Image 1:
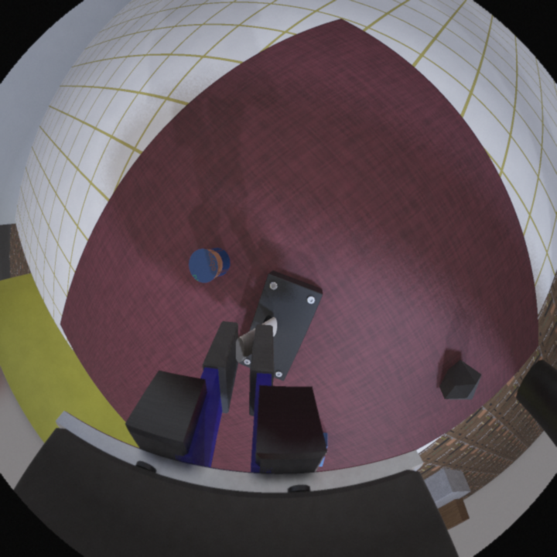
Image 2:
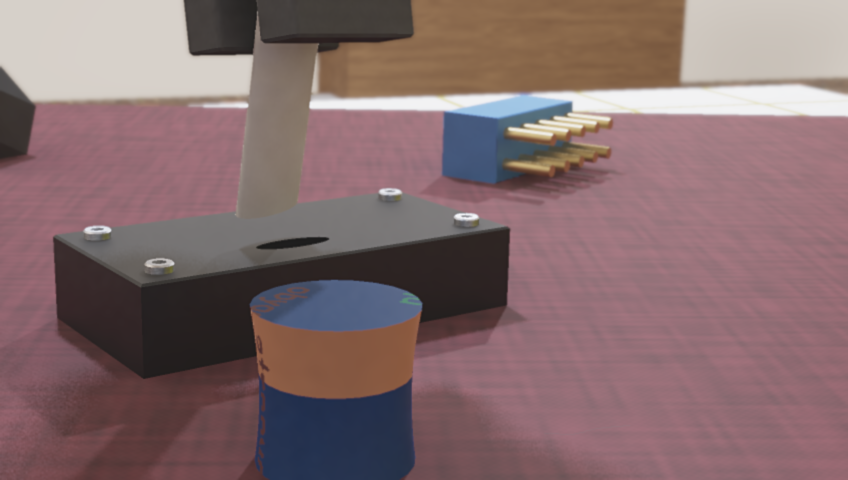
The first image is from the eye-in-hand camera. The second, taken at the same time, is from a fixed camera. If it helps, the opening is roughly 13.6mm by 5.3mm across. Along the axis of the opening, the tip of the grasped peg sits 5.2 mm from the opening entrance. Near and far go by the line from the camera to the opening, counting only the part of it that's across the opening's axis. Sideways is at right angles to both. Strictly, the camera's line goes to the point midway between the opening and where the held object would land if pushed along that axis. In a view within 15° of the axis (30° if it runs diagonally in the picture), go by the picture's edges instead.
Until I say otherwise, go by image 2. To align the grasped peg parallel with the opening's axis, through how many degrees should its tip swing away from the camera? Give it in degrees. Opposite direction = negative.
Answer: -13
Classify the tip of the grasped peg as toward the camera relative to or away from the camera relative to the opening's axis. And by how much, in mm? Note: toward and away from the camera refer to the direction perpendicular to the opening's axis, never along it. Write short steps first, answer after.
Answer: Image 2: tip at [267, 208], opening at [293, 243]
Image 1: tip at [273, 327], opening at [266, 324]
Let g be the gap along the axis, d the offset away from image 2's camera, and s the offset to the right in image 2
s ≈ -4.2 mm
In image 2 it looks 5.8 mm out along the axis: 0.97 g + 0.25 d = 5.8
In image 1 it looks 4.2 mm across the axis (right is positive): 0.93 d - 0.37 s = 4.2
Solving: g = 5.2 mm, d = 2.8 mm
Final answer: Away, 2.8 mm
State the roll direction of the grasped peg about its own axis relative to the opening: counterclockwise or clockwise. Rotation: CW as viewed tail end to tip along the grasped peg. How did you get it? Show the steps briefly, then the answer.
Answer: Across its tip, its midline runs from [257, 202] to [277, 213]
Matched to the opening, that would run from [260, 201] to [274, 214]
So it's rolled about 14° counterclockwise
Final answer: Counterclockwise
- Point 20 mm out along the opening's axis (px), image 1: [259, 338]
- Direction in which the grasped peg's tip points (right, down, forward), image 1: [0.39, -0.08, 0.92]
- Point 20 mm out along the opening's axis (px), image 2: [293, 122]
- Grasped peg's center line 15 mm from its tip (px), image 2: [277, 124]
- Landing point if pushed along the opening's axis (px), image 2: [267, 238]
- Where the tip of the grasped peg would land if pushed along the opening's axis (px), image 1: [274, 324]
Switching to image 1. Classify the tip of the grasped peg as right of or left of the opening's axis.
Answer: Right
